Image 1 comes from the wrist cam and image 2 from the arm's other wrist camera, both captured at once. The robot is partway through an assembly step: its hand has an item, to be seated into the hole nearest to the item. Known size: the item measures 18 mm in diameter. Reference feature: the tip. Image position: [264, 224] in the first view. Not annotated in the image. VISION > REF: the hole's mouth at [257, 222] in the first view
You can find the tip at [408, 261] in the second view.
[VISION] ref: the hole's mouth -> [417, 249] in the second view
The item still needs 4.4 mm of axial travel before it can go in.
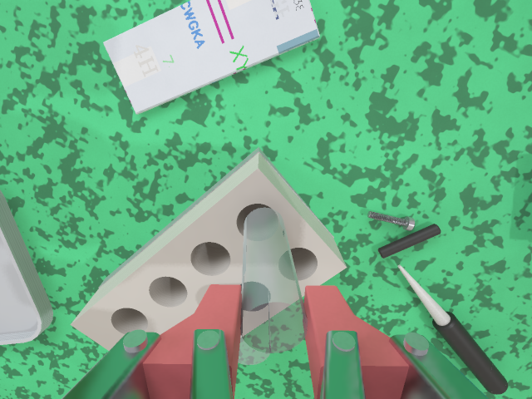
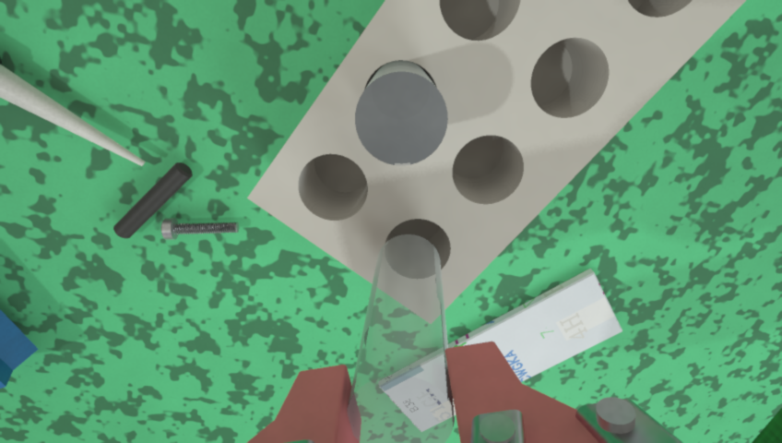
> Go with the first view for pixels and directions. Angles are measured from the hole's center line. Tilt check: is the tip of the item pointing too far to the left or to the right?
left
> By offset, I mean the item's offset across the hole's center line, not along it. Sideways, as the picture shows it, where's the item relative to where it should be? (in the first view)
Too far right
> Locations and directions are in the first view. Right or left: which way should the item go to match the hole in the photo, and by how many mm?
Left, 2.9 mm
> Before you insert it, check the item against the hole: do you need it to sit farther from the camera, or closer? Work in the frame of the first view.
Farther
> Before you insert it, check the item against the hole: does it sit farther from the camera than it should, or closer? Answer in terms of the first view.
Closer
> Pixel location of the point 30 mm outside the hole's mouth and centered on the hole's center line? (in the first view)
[256, 259]
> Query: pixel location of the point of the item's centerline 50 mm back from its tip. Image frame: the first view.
[272, 306]
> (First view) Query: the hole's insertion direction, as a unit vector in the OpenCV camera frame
[-0.01, -0.38, 0.93]
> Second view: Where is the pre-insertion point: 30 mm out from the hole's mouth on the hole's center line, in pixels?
[422, 305]
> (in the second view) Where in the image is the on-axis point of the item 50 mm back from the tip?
[402, 384]
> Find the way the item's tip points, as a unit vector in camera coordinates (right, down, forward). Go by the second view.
[0.06, -0.37, 0.93]
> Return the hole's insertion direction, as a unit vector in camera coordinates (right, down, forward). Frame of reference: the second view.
[0.02, -0.37, 0.93]
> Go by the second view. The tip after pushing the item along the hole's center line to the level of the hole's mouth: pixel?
[408, 255]
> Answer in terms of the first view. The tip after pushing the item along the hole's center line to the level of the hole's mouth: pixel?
[263, 220]
